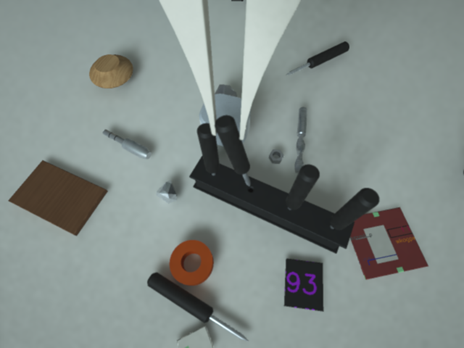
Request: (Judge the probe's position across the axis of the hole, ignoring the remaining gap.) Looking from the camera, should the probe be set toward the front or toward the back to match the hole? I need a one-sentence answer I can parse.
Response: It should be set toward the front.
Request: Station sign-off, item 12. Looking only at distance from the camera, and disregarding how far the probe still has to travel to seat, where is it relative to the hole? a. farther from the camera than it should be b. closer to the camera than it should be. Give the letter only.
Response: a
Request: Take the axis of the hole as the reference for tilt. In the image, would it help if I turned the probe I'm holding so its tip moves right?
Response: No
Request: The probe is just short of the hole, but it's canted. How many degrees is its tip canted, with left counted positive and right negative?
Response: -12°
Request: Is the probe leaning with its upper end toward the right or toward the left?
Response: Its upper end is leaning toward the left.
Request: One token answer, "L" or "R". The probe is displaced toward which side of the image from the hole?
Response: L
